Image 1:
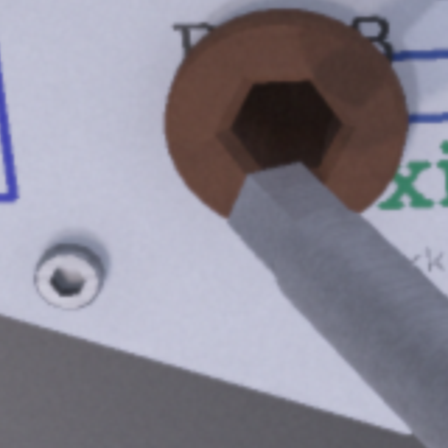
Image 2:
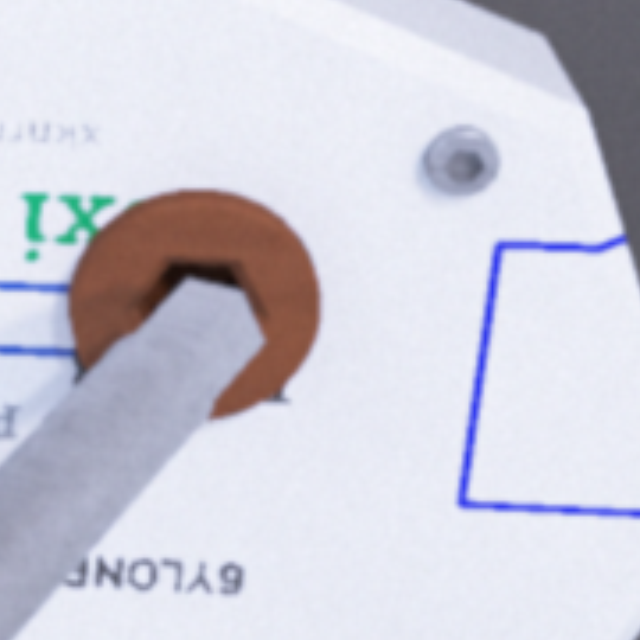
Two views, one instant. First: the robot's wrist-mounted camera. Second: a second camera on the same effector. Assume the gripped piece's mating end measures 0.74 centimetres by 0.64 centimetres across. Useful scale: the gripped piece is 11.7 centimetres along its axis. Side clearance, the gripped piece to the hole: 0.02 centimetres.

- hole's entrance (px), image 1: [284, 130]
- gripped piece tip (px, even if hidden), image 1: [276, 208]
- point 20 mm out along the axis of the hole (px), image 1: [251, 251]
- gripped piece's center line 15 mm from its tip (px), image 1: [354, 287]
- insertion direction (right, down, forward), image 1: [-0.11, -0.38, 0.92]
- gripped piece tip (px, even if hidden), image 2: [212, 326]
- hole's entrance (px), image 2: [196, 314]
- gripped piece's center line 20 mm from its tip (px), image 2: [99, 449]
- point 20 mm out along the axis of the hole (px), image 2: [230, 450]
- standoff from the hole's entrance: 7.4 mm
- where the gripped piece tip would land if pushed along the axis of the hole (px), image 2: [200, 279]
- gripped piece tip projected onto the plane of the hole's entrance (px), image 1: [287, 164]

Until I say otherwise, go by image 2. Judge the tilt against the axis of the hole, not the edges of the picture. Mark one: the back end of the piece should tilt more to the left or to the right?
right

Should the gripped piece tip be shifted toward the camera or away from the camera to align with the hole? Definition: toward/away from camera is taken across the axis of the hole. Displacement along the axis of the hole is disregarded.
away
